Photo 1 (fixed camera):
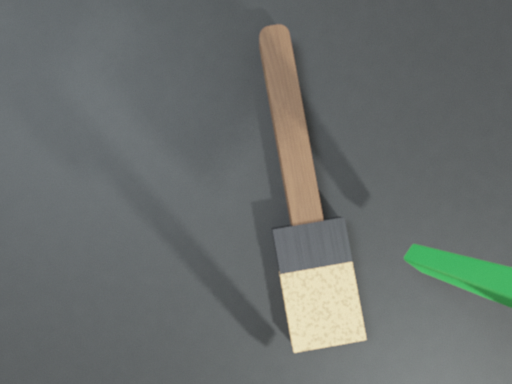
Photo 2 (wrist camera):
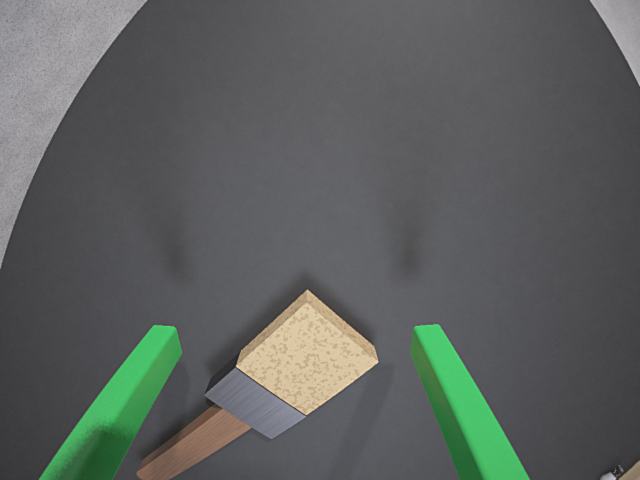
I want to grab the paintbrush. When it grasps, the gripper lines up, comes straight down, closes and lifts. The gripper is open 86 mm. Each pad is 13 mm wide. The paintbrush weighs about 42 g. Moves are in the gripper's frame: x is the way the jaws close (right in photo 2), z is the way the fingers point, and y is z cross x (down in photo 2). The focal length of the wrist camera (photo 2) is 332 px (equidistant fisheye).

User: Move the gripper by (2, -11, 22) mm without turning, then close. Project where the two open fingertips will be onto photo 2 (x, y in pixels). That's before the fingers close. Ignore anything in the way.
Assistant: (196, 290) and (404, 288)

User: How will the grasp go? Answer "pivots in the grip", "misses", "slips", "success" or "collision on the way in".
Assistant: slips

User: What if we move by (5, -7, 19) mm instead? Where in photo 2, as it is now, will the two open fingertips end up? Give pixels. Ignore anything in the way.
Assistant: (204, 301) and (413, 298)

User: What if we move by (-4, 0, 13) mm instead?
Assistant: (181, 324) and (393, 324)
